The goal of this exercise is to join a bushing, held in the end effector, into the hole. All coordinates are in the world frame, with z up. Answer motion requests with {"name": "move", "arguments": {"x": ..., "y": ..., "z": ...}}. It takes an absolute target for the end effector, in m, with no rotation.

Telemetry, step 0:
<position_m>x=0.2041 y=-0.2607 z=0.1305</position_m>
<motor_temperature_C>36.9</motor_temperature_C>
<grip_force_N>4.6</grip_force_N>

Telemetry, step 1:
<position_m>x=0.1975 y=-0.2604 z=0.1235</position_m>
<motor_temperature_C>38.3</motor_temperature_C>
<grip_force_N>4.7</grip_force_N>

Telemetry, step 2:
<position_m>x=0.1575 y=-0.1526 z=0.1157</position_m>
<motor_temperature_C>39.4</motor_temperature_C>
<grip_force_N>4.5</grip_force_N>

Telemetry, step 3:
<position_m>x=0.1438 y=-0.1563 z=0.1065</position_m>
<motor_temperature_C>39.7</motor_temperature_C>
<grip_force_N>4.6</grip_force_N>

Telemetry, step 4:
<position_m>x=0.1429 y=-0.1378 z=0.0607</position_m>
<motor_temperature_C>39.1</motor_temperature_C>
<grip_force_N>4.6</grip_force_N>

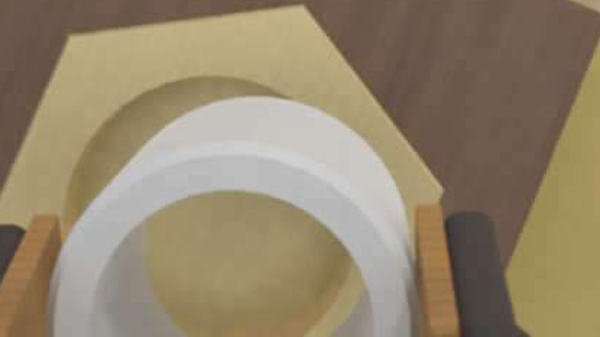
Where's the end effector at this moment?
x=0.1429 y=-0.1378 z=0.0607

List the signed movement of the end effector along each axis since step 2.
x=-0.0146 y=0.0148 z=-0.0550

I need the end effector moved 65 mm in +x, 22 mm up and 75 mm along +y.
{"name": "move", "arguments": {"x": 0.2079, "y": -0.0628, "z": 0.0827}}

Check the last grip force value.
4.6 N
